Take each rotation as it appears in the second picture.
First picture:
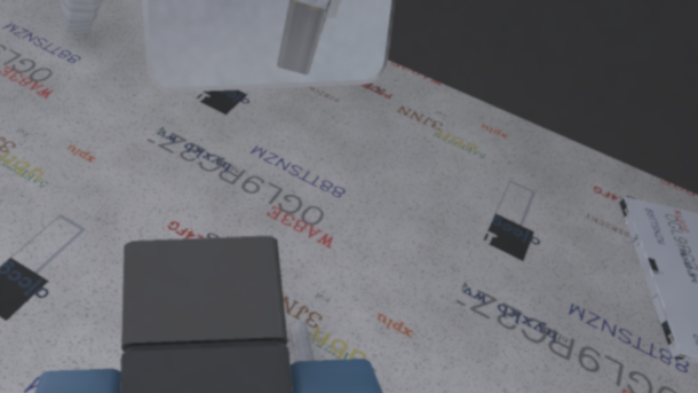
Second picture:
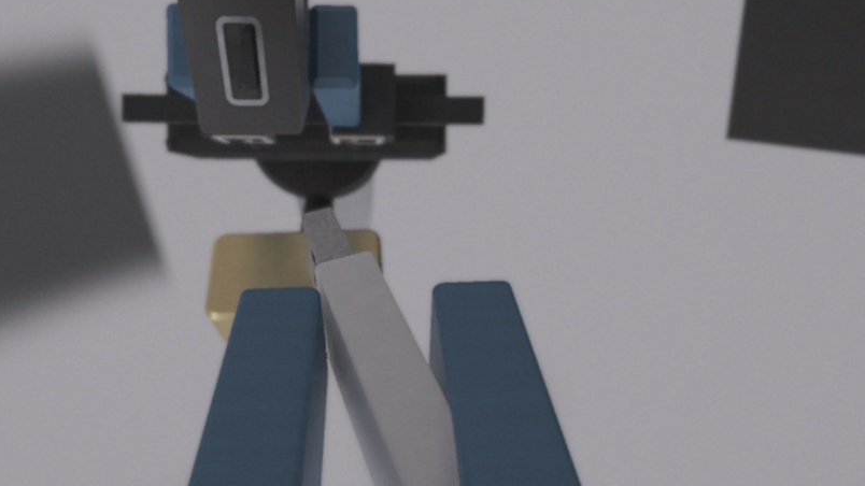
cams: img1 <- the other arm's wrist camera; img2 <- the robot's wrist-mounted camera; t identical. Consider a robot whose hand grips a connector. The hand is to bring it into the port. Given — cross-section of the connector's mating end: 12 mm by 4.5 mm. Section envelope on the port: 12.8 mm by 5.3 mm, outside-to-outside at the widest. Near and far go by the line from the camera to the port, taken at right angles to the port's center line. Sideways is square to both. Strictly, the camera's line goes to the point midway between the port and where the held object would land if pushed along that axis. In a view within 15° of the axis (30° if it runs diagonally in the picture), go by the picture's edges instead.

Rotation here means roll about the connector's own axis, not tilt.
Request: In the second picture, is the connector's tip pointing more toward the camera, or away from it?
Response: away
